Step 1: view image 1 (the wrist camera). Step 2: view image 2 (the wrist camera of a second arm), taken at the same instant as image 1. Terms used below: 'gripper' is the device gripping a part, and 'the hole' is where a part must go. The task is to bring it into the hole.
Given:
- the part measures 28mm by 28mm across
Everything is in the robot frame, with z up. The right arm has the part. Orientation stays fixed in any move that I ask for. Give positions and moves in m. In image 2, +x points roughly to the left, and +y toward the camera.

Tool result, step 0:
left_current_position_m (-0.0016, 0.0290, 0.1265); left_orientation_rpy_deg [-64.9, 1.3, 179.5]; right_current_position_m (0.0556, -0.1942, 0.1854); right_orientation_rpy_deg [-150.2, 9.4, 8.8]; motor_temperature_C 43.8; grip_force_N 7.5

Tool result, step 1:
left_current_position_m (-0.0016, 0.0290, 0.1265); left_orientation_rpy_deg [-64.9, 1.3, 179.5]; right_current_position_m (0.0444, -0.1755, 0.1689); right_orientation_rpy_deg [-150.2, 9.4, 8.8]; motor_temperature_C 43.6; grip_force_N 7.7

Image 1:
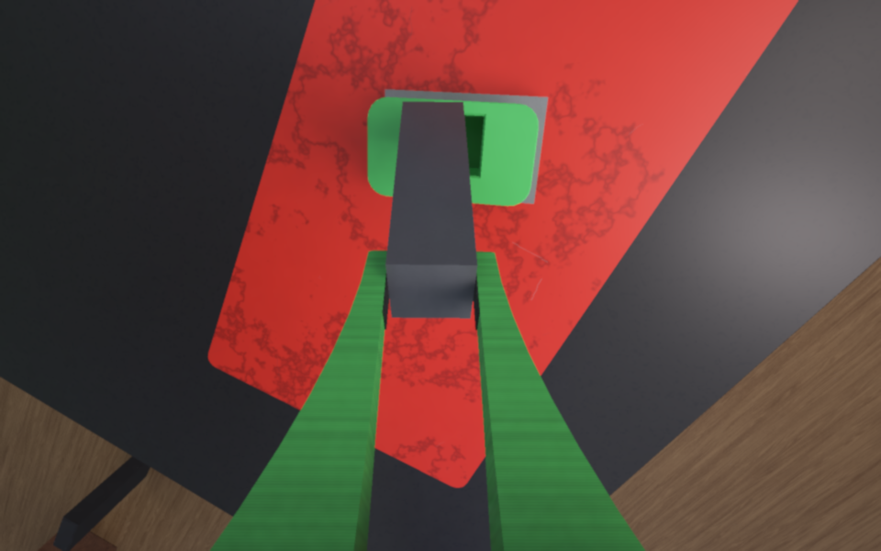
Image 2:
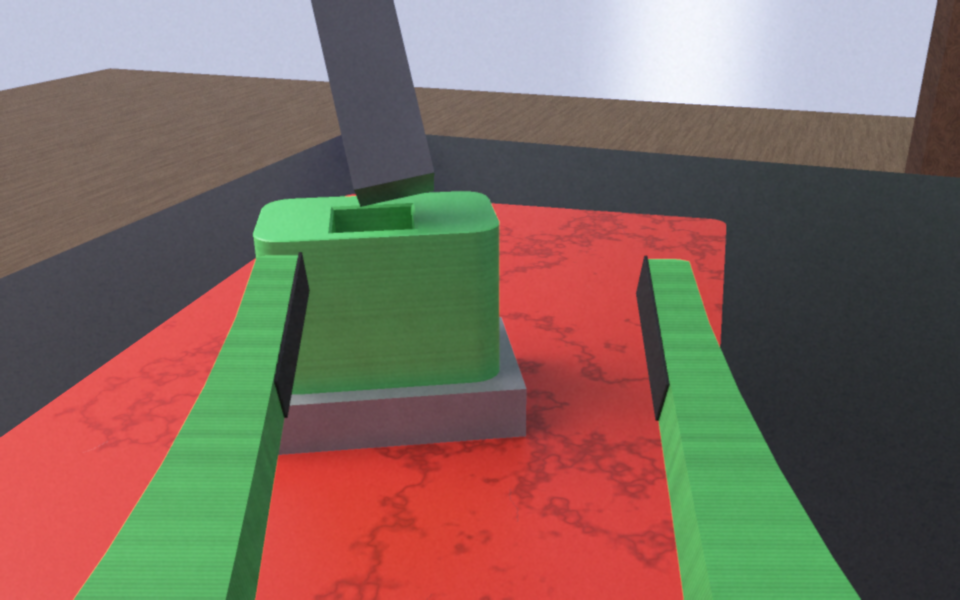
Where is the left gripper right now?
(-0.0016, 0.0290, 0.1265)
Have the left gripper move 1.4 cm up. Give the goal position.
(-0.0016, 0.0290, 0.1405)
